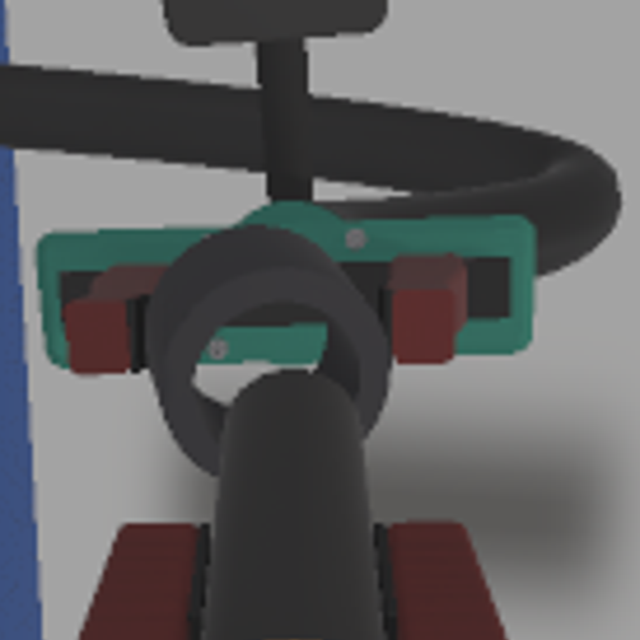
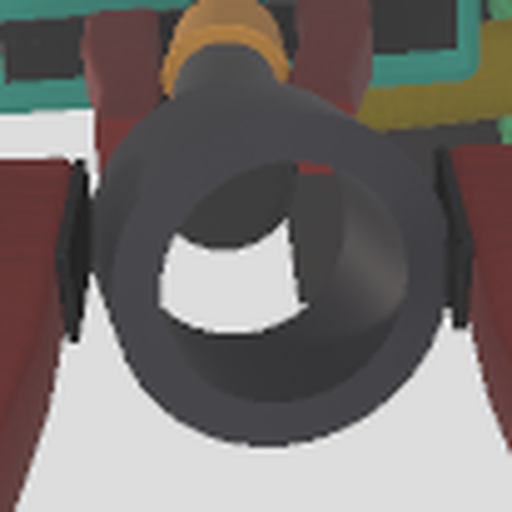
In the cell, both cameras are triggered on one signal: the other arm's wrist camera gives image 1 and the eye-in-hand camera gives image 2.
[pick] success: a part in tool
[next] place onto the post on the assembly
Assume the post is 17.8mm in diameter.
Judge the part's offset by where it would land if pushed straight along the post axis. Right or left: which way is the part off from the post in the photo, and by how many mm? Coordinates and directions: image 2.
Right, 2 mm

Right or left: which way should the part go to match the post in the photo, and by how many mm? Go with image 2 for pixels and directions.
Left, 2 mm

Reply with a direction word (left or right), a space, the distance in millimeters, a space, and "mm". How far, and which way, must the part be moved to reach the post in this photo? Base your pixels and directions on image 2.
left 2 mm

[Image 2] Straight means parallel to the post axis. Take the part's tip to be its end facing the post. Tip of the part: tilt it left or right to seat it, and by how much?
Right by 13°

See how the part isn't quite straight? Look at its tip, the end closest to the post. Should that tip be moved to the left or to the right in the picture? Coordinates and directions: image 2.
Right
